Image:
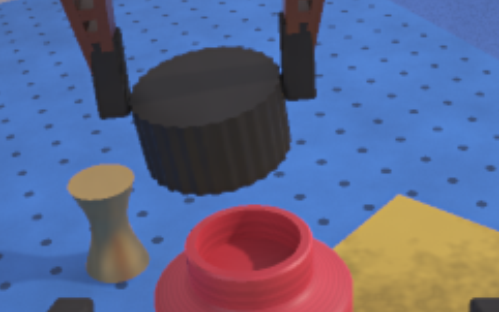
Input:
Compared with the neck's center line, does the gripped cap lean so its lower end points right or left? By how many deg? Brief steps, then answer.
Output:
Lower end at (218, 149)
20 mm back along its center line: (206, 95)
If it were straight, that would be at (212, 92)
The difference has a component of 6.1 px left
At about 3.35 px/mm, that's 6.1 / 3.35 = 1.8 mm
Its top leans asin(1.8 / 20) = 5° that way, so its lower end points right
=> Right, 5°

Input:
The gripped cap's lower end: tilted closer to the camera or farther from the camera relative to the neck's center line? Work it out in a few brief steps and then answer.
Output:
If it were straight, the gripped cap would be seen about 61° from end-on
It's seen about 56° from end-on
Its top leans 61 - 56 = 5° closer to the camera, so its lower end points farther from the camera
=> Farther

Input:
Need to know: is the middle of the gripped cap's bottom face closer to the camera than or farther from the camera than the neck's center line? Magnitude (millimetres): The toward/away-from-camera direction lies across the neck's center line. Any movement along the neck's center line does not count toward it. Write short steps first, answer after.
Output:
Lower end at (218, 149), neck at (248, 239)
Gap along the axis ≈ 26.2 mm
Pushed straight on, it lands at (226, 218)
Its miss has a component of 22.5 px farther from the camera
Scale that way ≈ 1.77 px/mm
Offset = 22.5 / 1.77 = 12.7 mm
=> Farther, 12.7 mm
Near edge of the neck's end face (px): (252, 277)
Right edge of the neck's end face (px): (309, 232)
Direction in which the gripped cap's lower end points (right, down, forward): [0.13, 0.76, 0.63]
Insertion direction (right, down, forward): [0.05, 0.83, 0.56]
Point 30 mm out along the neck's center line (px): (240, 157)
